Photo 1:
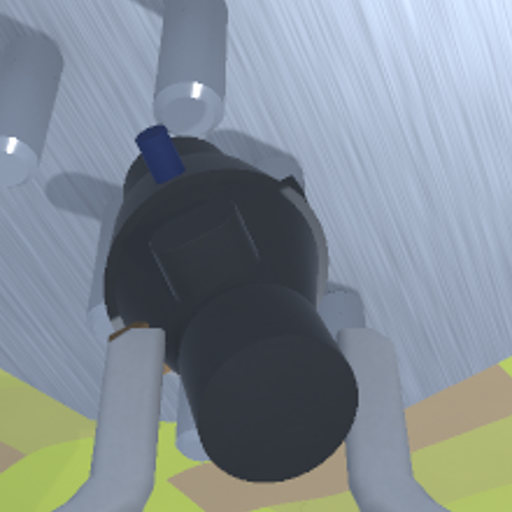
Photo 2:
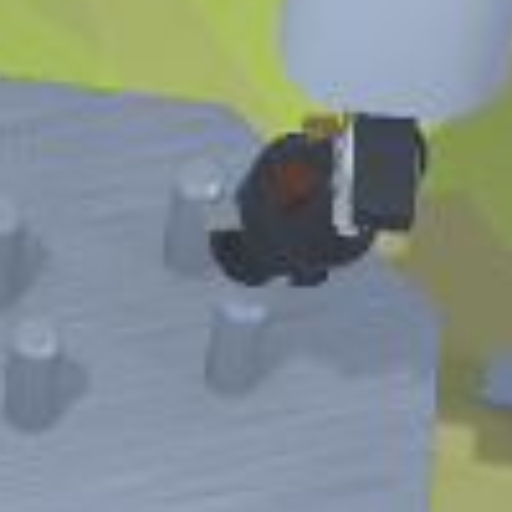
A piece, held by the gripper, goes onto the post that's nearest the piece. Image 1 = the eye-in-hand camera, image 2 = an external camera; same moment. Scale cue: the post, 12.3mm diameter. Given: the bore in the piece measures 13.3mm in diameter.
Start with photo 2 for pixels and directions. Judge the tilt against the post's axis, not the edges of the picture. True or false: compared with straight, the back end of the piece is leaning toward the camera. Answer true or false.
true

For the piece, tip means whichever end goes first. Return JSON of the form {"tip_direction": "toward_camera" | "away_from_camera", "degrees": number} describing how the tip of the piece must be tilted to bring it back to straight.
{"tip_direction": "toward_camera", "degrees": 13}

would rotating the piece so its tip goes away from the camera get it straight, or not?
no

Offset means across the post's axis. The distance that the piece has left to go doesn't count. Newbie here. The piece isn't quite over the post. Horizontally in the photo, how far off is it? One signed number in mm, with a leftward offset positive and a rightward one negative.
+2 mm

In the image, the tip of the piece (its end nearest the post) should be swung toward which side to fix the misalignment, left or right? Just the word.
right
